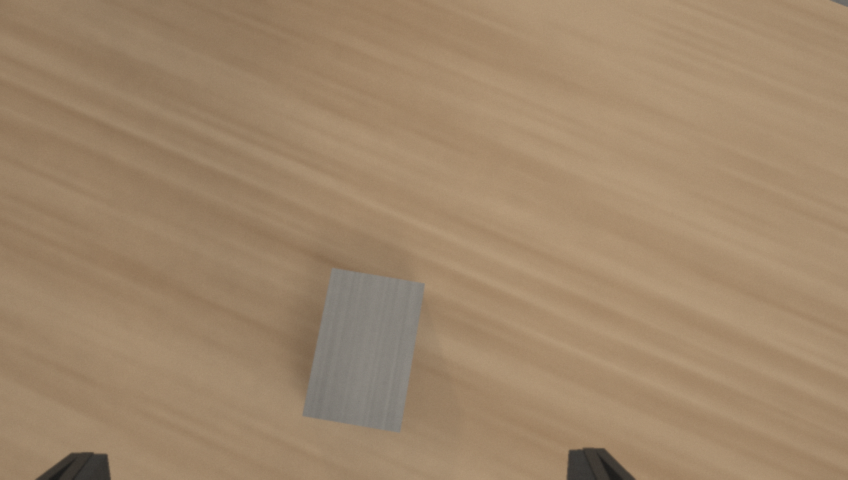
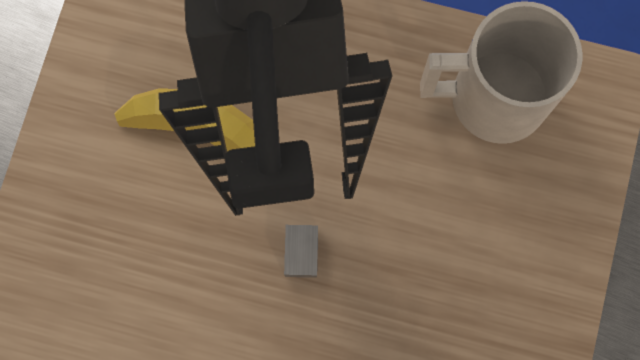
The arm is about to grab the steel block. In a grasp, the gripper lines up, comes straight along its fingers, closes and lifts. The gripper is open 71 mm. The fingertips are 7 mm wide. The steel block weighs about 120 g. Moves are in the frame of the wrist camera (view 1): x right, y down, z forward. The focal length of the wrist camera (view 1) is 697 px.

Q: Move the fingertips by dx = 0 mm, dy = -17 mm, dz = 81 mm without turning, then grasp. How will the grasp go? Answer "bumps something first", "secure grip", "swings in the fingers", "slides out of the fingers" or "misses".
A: secure grip
